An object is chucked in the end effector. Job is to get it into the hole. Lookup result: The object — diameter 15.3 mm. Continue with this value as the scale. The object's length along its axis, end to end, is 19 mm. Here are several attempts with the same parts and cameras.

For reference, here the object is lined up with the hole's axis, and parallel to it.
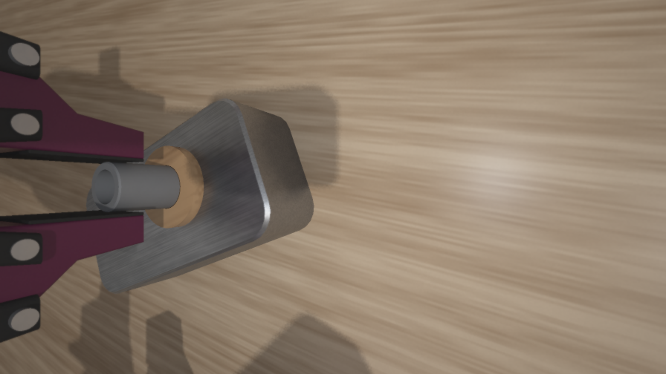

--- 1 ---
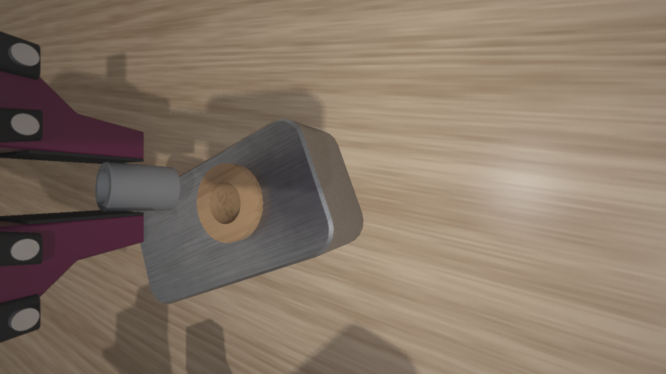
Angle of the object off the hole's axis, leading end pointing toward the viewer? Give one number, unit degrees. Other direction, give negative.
11
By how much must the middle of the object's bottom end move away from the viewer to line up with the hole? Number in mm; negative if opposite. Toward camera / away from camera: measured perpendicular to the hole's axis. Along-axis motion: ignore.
-13.0
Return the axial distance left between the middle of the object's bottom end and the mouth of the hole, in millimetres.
12.6 mm

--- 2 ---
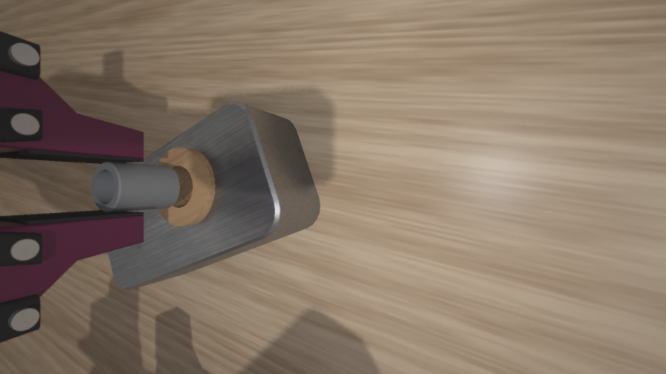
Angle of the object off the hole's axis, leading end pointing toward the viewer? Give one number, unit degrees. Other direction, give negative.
0
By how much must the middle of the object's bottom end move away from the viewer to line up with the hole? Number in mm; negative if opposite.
-0.1
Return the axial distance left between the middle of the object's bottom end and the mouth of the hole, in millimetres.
5.1 mm

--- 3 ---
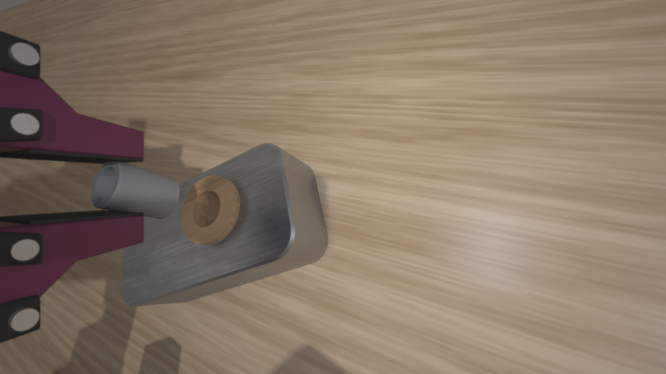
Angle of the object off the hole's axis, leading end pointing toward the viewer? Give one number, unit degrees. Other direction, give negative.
2
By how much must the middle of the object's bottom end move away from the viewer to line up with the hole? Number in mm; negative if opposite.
3.2
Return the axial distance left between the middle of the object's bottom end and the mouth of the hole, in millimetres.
21.4 mm

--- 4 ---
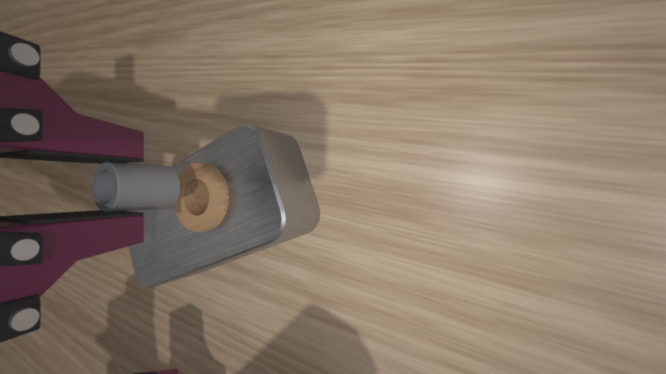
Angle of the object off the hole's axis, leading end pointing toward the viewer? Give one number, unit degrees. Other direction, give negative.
2
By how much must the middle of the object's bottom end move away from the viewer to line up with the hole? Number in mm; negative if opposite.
8.3
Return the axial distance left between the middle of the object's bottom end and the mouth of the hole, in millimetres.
19.6 mm

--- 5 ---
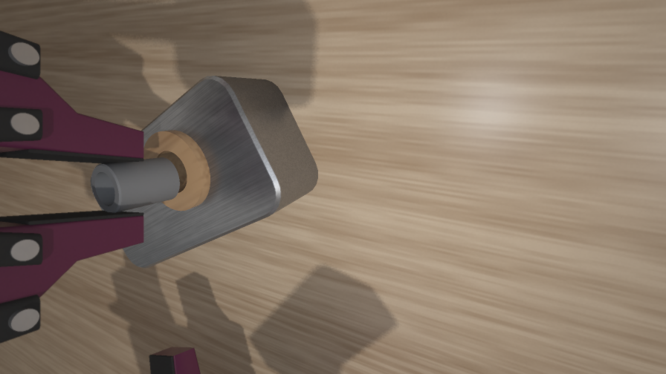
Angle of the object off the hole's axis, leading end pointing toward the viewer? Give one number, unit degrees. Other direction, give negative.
2
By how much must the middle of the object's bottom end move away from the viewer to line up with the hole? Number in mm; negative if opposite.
-0.7
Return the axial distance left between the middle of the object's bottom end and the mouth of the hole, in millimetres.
2.5 mm

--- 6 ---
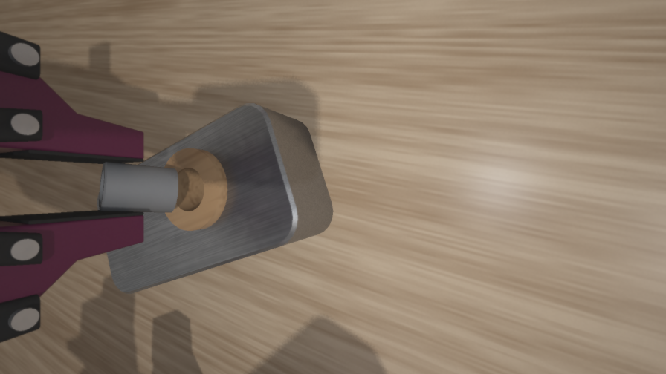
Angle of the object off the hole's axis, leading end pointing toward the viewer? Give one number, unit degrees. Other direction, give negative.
25
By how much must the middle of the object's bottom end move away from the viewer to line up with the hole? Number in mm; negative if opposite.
-2.3
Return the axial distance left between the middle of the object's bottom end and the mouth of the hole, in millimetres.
4.5 mm

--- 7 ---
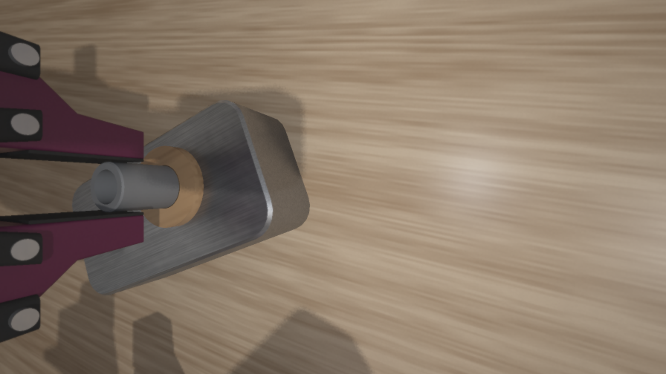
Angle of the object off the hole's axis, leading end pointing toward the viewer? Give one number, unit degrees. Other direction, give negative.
0
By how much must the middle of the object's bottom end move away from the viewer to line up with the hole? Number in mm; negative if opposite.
0.0
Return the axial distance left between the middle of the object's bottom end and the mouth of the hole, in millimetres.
0.2 mm
